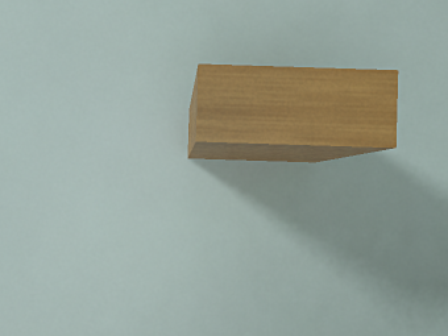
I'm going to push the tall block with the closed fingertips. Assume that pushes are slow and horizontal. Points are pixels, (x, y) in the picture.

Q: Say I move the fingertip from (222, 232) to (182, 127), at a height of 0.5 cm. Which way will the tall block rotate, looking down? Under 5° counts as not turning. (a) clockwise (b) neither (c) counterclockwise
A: a
